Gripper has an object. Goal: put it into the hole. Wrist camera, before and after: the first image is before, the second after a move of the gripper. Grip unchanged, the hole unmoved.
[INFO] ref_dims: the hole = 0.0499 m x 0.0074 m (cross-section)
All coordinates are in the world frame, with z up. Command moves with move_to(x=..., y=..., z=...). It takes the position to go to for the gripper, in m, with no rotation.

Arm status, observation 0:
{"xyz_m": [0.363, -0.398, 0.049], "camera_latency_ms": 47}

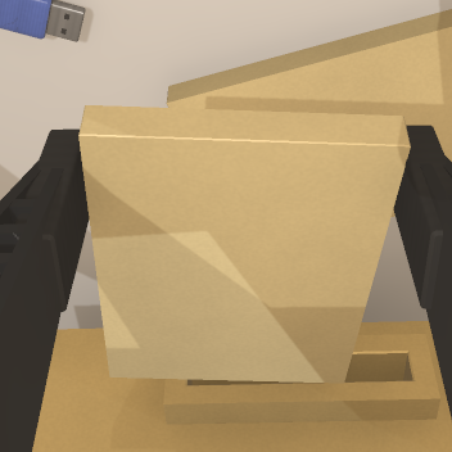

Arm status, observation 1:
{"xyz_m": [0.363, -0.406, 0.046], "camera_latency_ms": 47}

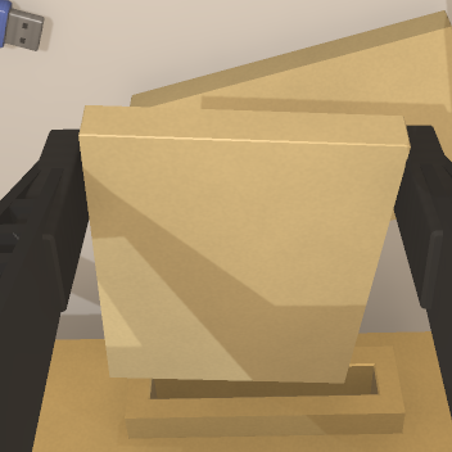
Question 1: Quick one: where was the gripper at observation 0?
[0.363, -0.398, 0.049]

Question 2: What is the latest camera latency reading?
47 ms

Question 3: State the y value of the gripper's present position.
-0.406
